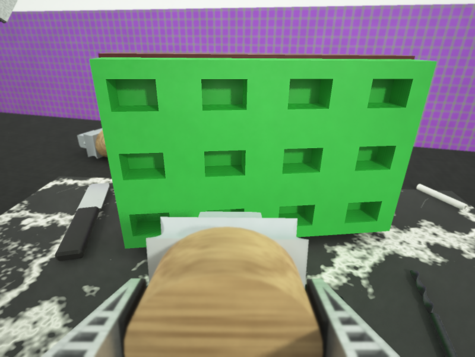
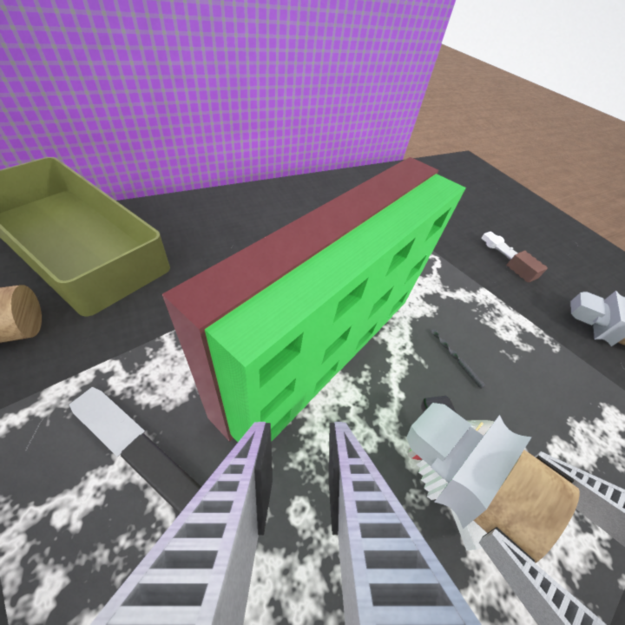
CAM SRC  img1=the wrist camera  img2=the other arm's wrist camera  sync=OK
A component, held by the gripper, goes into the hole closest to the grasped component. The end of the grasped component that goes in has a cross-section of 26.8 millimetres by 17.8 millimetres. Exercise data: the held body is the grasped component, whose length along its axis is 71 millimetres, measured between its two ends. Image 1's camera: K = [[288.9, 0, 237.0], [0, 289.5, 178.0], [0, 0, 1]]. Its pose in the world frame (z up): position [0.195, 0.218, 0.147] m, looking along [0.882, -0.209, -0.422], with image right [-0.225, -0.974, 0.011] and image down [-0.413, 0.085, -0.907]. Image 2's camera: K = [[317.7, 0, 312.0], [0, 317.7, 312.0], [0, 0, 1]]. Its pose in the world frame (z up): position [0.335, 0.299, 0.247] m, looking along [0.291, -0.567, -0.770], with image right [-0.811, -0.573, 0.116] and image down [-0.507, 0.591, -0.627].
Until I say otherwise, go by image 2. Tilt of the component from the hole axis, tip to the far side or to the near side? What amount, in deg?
13° to the far side
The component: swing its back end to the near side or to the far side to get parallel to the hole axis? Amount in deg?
13° to the far side
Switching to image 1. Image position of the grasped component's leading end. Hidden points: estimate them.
(230, 226)
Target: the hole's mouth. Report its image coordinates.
(225, 163)
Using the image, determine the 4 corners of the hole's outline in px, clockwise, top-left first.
(204, 151), (245, 150), (245, 175), (205, 177)
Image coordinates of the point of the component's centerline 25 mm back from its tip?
(229, 252)
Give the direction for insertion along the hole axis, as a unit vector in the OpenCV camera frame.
[-0.12, -0.42, 0.90]
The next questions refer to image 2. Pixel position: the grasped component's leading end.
(419, 420)
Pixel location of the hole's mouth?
(336, 344)
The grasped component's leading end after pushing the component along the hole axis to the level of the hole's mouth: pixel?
(332, 351)
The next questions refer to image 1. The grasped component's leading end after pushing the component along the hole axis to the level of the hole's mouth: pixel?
(220, 169)
